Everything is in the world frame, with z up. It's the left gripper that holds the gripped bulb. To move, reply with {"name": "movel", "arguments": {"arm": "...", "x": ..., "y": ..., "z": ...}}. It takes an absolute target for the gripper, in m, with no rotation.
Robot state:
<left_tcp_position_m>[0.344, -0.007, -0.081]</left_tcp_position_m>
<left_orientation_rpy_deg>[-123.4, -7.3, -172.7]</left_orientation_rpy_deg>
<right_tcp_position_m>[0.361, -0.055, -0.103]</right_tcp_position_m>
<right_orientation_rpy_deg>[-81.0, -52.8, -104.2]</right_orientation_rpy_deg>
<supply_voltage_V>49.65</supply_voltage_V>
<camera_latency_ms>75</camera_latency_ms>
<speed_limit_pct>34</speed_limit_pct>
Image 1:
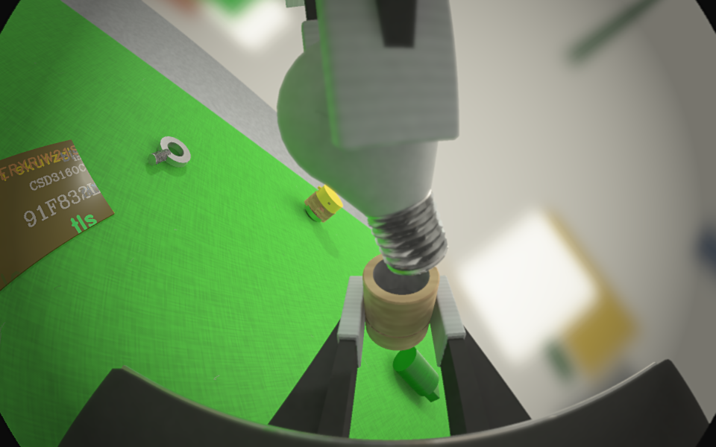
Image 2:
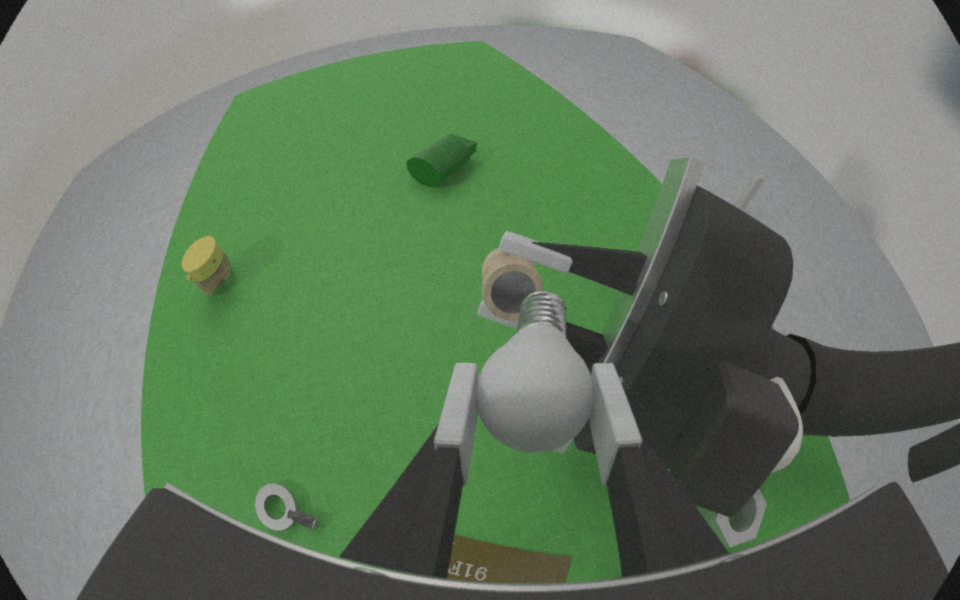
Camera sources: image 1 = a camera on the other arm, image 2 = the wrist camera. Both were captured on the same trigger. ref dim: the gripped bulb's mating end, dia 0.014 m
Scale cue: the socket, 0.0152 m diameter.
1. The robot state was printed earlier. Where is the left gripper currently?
[0.344, -0.007, -0.081]

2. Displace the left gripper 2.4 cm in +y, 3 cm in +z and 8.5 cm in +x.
{"name": "movel", "arguments": {"arm": "left", "x": 0.429, "y": 0.017, "z": -0.051}}
